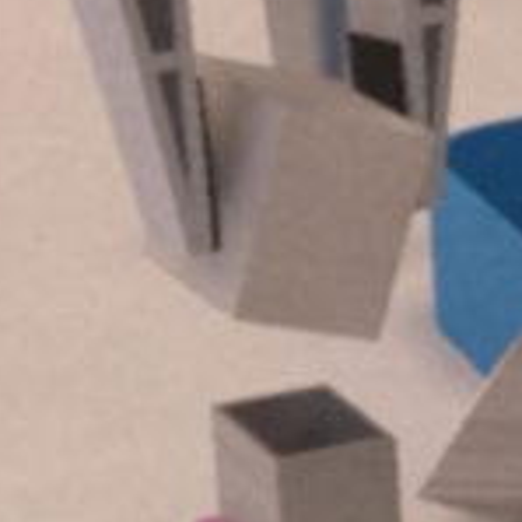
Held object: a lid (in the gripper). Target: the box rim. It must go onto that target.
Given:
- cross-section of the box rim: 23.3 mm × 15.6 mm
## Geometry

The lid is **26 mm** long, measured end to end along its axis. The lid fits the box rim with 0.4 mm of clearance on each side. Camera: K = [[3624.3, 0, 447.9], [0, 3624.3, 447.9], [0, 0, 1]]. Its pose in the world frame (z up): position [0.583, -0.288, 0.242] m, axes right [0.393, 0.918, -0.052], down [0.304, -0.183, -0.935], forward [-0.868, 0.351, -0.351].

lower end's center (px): (258, 298)
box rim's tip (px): (302, 421)
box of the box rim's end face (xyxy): [209, 382, 397, 462]
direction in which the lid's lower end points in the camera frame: [-0.26, 0.94, 0.22]
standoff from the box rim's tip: 15 mm
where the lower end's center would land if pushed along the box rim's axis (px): (267, 418)
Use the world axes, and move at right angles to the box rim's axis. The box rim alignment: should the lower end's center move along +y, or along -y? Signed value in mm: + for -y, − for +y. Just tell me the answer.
-3
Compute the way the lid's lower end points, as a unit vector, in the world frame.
[-0.01, -0.33, -0.94]
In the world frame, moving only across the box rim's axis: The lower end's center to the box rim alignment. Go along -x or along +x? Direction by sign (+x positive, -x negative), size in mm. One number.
3
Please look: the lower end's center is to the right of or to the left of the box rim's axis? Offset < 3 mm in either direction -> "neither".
left
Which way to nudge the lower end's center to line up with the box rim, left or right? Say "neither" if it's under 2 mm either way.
right
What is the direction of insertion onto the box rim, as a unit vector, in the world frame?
[0.00, 0.00, -1.00]
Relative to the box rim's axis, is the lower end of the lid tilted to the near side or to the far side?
near side
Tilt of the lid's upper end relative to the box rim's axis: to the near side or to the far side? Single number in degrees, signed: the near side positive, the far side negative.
-6
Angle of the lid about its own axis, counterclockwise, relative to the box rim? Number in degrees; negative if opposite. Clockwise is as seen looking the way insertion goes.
4
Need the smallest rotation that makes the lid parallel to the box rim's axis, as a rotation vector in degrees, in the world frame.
[19, -1, 0]
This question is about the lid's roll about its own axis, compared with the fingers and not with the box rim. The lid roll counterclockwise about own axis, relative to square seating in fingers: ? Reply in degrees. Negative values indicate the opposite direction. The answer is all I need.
0
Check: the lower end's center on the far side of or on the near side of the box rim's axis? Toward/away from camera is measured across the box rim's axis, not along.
far side
